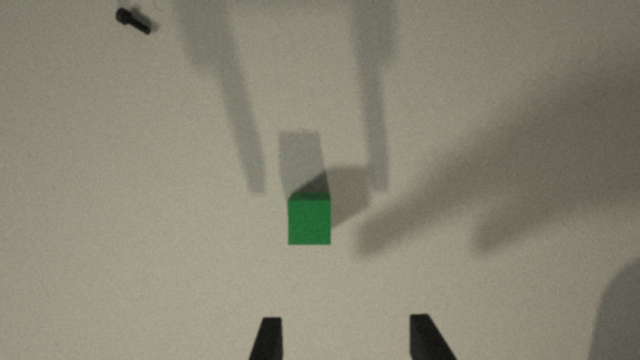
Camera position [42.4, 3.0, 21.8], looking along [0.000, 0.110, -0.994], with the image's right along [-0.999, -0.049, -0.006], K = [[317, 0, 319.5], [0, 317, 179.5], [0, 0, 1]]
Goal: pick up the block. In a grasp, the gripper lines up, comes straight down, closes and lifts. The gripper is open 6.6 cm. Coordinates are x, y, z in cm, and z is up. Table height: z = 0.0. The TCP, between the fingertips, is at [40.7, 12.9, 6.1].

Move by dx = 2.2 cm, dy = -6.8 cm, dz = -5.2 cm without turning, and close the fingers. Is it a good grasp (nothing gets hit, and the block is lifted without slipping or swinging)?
Yes

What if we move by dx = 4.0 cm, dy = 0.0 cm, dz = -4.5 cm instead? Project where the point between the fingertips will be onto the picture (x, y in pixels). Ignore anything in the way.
[280, 290]
